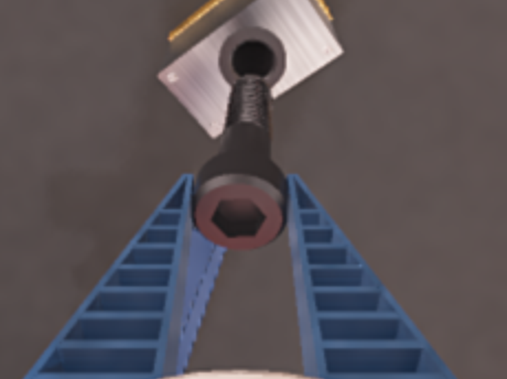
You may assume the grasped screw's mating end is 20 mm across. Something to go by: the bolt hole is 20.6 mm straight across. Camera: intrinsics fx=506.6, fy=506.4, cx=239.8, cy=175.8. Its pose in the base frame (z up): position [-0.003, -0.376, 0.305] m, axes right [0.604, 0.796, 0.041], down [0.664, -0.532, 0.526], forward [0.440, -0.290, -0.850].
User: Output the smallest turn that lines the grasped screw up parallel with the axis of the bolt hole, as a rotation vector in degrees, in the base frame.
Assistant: [-2, 1, 0]
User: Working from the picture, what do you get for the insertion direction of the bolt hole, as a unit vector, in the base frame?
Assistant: [0.00, 0.08, -1.00]
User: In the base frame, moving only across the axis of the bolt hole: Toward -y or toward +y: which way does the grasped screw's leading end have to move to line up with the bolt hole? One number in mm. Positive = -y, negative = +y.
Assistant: -4
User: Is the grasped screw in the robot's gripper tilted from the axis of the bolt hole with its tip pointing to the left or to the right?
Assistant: Right
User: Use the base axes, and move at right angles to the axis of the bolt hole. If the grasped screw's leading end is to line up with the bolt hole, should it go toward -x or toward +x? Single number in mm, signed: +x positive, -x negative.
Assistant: -5
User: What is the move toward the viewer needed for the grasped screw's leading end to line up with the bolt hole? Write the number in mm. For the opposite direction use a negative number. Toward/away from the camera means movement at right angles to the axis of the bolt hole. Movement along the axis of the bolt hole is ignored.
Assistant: +6
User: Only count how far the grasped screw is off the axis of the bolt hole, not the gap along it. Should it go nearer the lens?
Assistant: Yes
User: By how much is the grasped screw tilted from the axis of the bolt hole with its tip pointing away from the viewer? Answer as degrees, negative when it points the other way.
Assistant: -1
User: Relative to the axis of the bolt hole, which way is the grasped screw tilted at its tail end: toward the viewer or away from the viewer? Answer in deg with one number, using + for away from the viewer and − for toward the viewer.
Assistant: +1
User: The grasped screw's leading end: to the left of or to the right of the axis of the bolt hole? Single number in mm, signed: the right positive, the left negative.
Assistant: 0
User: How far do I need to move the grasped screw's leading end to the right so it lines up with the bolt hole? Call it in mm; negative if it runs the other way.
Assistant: 0
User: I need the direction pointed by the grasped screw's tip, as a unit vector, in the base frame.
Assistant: [0.01, 0.12, -0.99]
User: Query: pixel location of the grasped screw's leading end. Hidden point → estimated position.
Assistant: (251, 94)
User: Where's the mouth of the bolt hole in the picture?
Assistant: (252, 62)
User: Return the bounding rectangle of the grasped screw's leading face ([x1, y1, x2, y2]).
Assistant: [231, 75, 271, 112]
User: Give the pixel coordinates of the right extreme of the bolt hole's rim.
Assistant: (274, 62)
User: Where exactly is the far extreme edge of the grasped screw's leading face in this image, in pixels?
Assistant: (251, 112)
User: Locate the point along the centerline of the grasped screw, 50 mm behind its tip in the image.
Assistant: (245, 154)
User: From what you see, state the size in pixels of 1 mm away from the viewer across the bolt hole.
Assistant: 2.0
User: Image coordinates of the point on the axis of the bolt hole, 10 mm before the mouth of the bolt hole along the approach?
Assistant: (252, 70)
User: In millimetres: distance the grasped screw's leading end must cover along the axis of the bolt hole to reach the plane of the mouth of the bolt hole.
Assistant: Hard to tell at this size: roughly 3 to 29 mm. A closer look would help.
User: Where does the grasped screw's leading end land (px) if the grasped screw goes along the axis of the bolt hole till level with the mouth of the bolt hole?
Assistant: (251, 75)
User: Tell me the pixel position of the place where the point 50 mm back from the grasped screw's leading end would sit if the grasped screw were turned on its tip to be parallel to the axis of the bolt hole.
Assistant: (250, 153)
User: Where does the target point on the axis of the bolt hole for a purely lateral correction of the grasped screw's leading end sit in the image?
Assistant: (252, 81)
